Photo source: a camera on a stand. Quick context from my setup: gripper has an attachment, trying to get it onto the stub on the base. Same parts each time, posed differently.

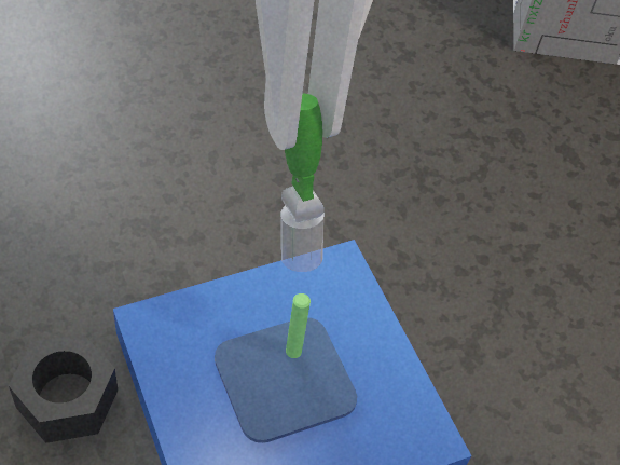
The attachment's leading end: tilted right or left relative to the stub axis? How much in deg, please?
right, 6°

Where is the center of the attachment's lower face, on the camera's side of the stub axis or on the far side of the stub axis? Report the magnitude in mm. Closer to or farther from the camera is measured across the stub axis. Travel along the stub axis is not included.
far side, 6.1 mm

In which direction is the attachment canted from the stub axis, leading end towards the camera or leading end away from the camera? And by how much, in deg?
towards, 10°
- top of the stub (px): [301, 299]
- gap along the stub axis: 18.9 mm

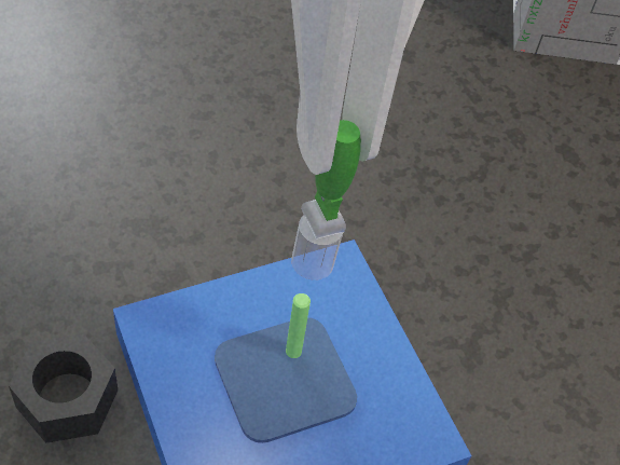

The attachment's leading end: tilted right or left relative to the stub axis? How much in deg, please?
left, 3°

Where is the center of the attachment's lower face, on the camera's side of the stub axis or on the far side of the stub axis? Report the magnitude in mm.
camera's side, 1.1 mm

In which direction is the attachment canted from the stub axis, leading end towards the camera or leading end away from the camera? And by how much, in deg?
0°
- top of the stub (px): [301, 299]
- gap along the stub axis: 27.0 mm

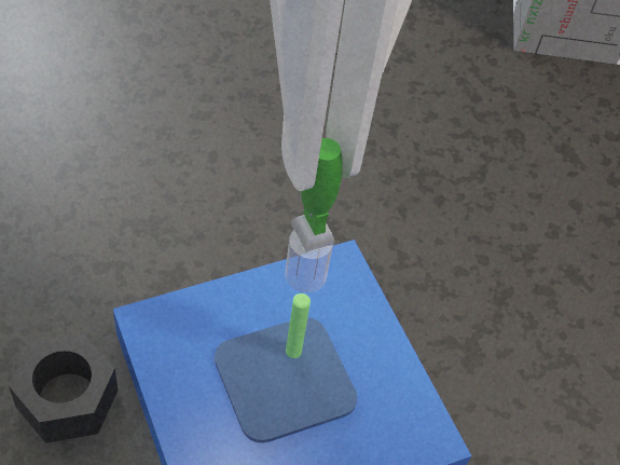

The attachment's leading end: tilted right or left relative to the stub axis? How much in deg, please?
0°

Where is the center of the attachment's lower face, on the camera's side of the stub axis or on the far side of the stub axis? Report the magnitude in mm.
0.0 mm

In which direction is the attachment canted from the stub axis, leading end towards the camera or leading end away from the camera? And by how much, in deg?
0°
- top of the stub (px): [301, 299]
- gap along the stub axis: 16.4 mm

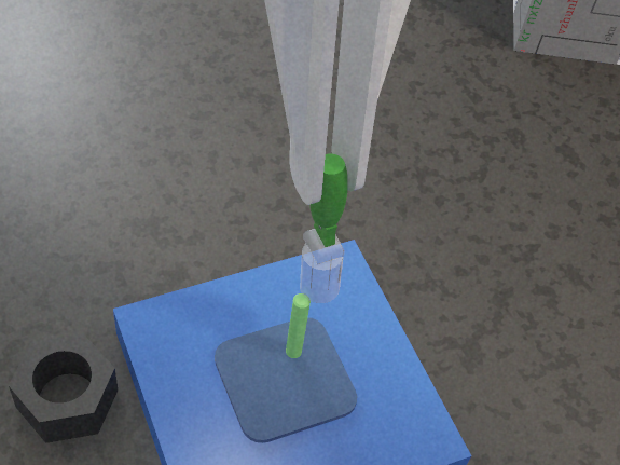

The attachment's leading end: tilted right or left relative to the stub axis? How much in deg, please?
right, 3°

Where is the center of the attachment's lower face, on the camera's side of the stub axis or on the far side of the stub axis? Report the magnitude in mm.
far side, 6.7 mm

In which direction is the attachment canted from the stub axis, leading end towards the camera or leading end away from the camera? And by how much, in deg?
towards, 1°
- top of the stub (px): [301, 299]
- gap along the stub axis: 0.6 mm

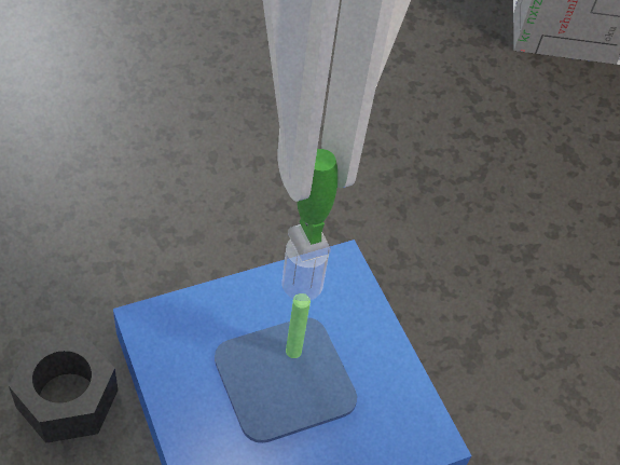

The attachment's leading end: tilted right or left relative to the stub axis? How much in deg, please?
0°

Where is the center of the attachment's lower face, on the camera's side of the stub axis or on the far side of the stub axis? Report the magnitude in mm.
camera's side, 1.0 mm

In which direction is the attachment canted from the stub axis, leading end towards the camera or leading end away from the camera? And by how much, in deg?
0°
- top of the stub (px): [301, 299]
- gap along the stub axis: 11.9 mm

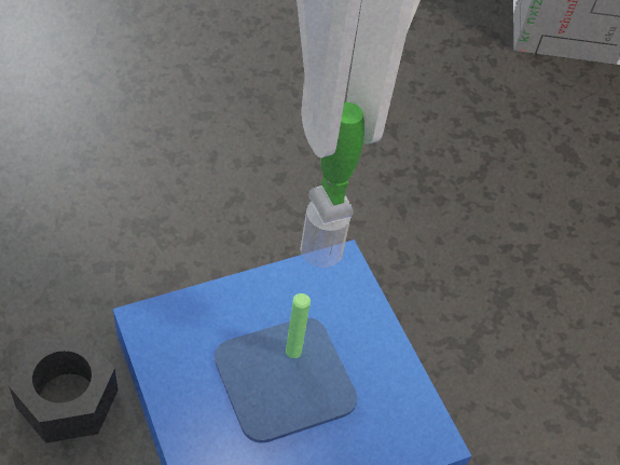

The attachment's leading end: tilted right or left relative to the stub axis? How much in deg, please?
left, 1°

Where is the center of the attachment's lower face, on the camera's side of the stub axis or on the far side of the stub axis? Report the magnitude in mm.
far side, 4.1 mm

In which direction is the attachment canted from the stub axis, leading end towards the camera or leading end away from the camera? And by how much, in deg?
towards, 1°
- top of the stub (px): [301, 299]
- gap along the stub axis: 28.0 mm

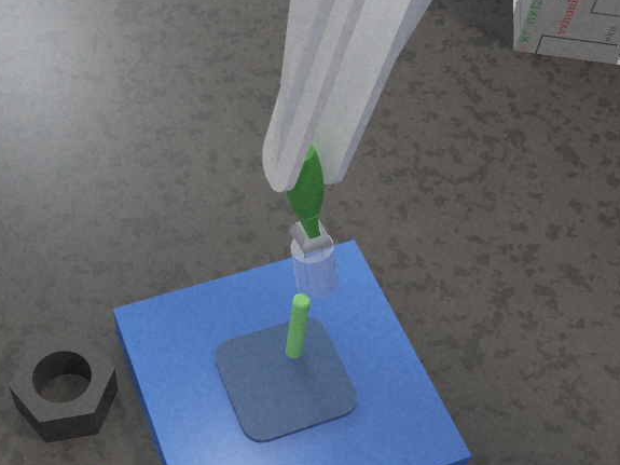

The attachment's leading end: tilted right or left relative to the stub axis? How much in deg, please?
right, 10°

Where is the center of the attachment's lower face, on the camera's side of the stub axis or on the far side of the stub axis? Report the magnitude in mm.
far side, 1.3 mm

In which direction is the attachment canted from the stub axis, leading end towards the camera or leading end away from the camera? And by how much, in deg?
towards, 1°
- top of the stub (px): [301, 299]
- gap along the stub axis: 11.3 mm

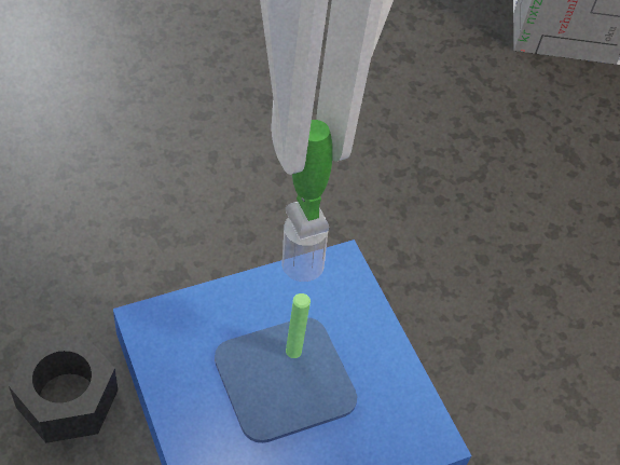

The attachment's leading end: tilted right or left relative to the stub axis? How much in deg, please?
right, 2°

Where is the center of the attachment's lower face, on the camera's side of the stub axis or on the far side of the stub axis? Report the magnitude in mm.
far side, 0.3 mm

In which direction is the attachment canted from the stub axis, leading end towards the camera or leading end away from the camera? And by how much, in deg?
towards, 1°
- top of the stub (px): [301, 299]
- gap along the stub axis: 22.6 mm
